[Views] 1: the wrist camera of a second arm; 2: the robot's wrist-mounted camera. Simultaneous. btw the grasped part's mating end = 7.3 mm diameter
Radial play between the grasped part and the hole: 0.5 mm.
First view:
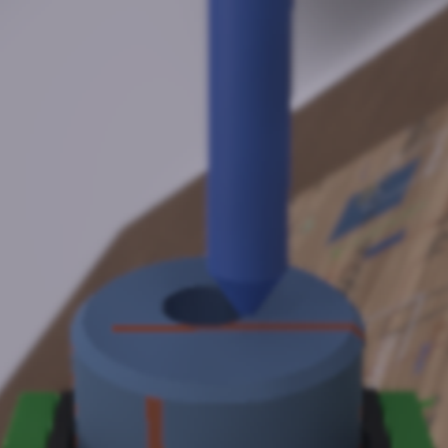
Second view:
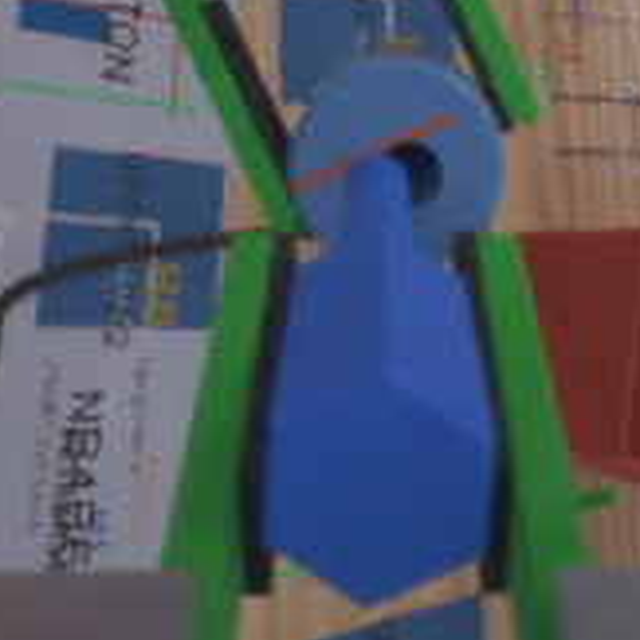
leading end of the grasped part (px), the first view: (247, 312)
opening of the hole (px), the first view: (206, 305)
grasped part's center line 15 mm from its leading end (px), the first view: (248, 152)
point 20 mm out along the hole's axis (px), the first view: (204, 97)
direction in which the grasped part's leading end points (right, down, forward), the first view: [-0.01, 0.96, 0.28]
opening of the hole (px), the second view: (409, 174)
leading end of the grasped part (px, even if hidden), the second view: (375, 173)
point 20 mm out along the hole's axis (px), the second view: (409, 211)
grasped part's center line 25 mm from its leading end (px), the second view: (375, 242)
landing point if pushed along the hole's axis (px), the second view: (375, 173)
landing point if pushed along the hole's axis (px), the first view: (247, 314)
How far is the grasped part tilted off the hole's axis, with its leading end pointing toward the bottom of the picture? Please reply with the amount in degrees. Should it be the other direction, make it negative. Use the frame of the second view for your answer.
-5
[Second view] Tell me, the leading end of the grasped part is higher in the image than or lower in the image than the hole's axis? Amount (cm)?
0.01 cm higher
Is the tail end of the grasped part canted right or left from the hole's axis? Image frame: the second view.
right
